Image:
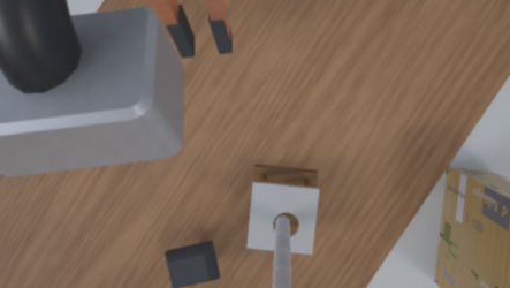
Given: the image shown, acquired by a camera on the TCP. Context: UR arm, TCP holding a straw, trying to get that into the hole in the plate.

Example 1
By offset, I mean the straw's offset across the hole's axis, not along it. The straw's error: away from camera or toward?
Toward the camera.
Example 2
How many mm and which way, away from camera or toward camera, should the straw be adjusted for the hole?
1.9 mm away from the camera.
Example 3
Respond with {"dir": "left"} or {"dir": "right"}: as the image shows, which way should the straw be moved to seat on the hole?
{"dir": "right"}
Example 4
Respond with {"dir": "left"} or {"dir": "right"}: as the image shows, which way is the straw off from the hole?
{"dir": "left"}
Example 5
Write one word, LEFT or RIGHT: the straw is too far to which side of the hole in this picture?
LEFT
